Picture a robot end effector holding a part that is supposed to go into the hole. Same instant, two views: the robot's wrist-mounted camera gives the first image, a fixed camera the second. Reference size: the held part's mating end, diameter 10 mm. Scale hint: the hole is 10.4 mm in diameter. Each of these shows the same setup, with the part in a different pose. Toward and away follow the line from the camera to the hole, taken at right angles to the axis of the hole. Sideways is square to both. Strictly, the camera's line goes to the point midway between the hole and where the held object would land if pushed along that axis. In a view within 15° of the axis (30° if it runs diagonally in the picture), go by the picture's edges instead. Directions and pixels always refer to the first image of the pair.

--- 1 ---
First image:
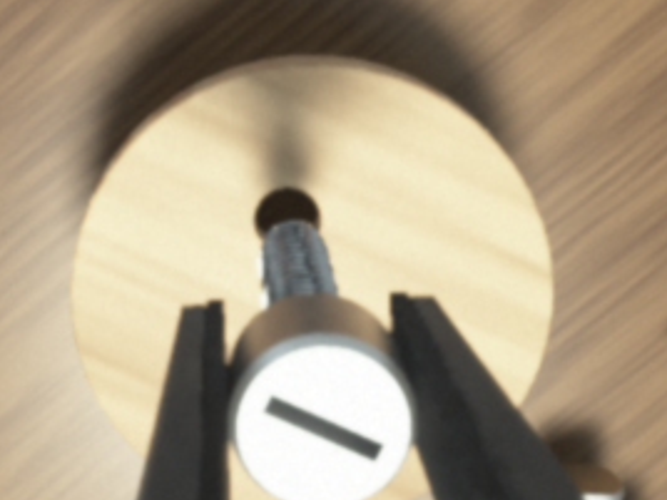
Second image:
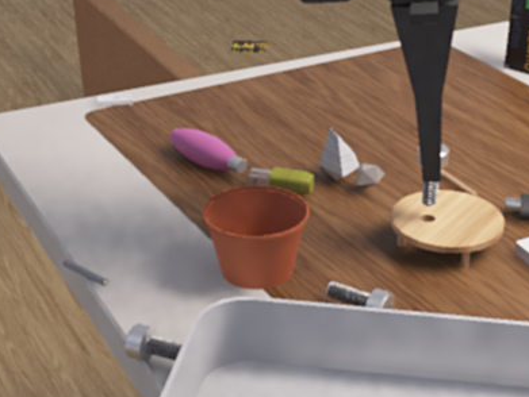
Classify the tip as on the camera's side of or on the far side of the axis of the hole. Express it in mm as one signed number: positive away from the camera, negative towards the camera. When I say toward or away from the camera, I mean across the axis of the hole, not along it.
0
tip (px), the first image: (293, 254)
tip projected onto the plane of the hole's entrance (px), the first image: (287, 220)

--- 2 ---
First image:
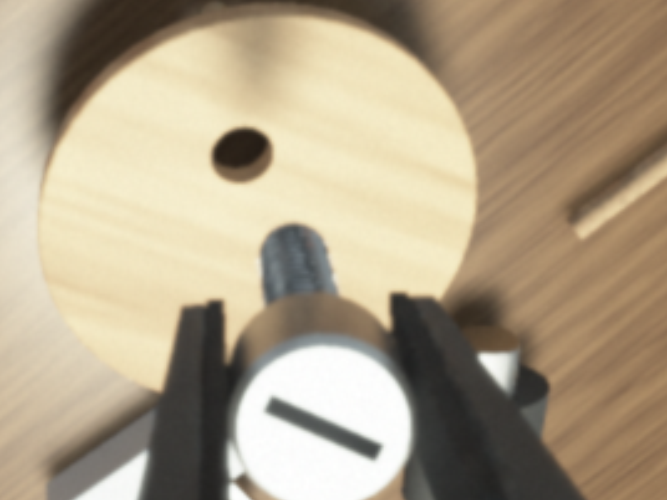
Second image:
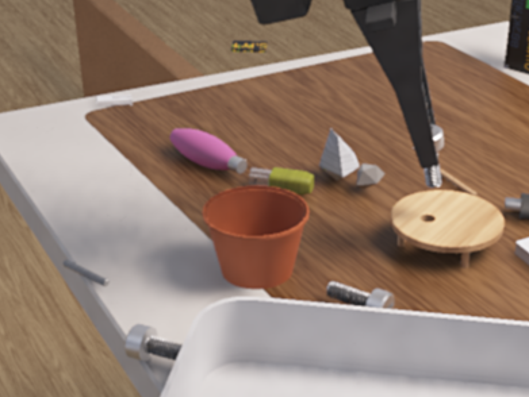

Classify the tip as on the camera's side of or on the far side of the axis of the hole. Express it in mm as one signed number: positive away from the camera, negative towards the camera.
3
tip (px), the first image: (293, 254)
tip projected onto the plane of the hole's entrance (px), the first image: (262, 164)

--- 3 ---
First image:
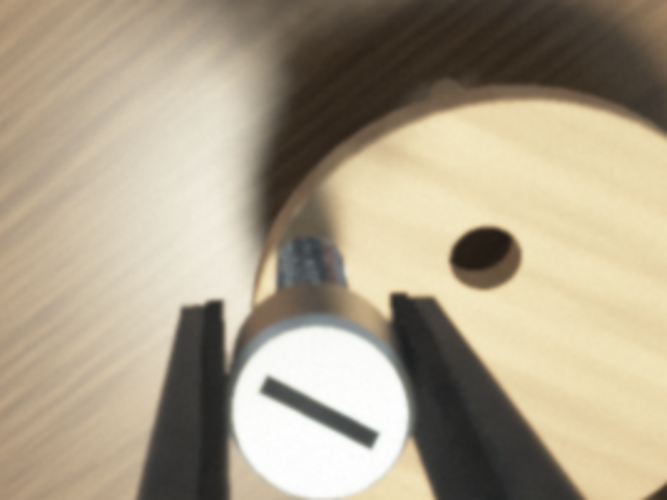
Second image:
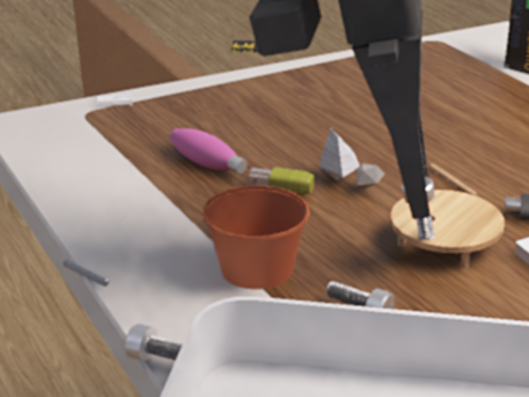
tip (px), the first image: (310, 268)
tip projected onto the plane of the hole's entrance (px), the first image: (309, 263)

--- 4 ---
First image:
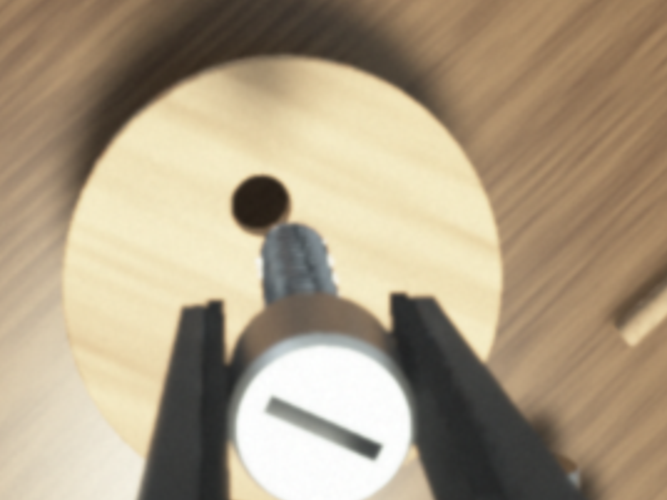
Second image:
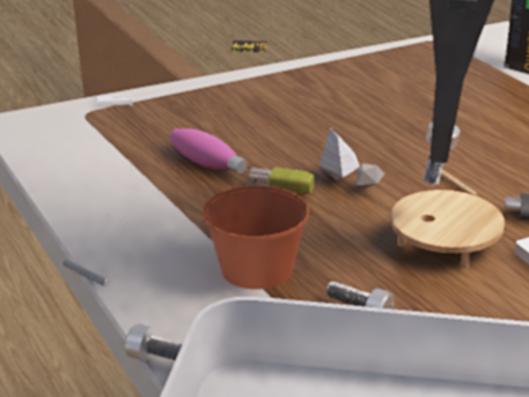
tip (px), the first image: (293, 254)
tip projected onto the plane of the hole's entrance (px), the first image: (269, 204)
